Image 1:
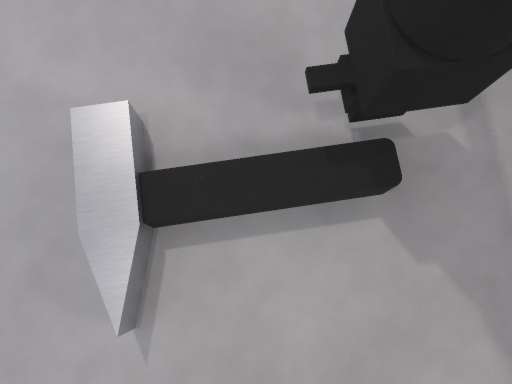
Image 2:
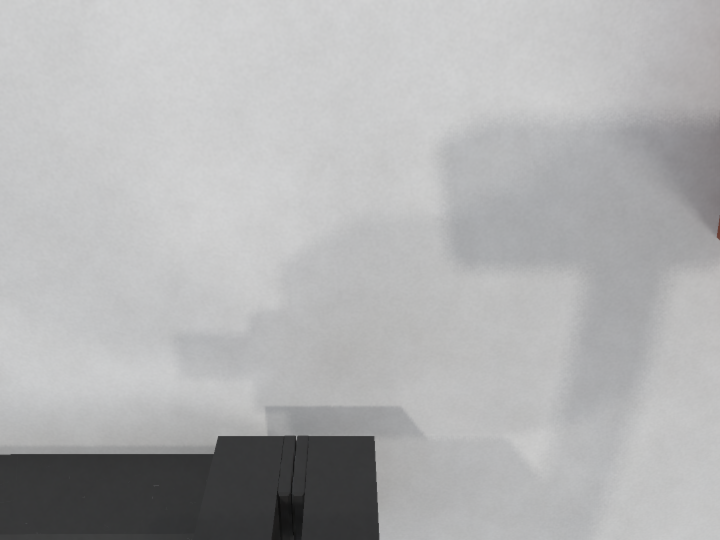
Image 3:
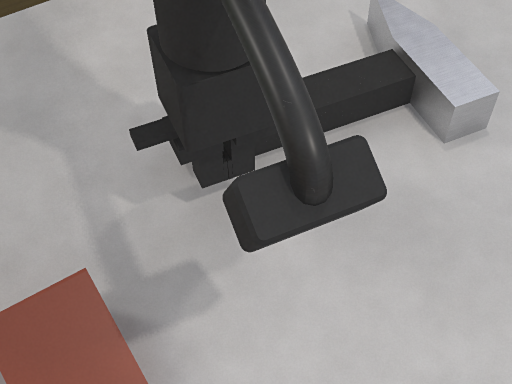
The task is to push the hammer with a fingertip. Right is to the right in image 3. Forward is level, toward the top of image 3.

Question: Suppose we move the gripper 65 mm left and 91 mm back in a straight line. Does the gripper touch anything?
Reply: Yes
